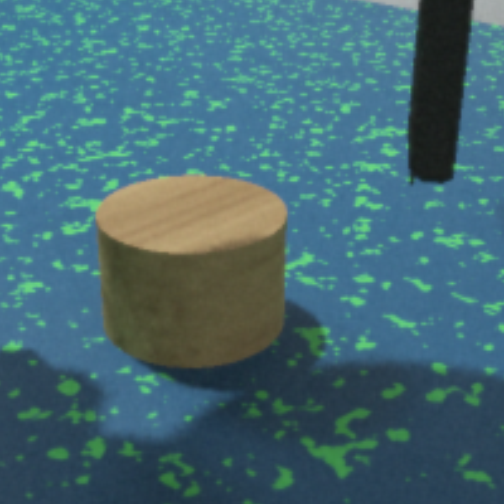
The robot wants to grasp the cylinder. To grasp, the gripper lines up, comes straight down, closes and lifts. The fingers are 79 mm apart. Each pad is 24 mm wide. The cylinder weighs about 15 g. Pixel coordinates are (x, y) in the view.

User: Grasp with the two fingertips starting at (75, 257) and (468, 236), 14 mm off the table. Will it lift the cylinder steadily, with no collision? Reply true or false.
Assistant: true
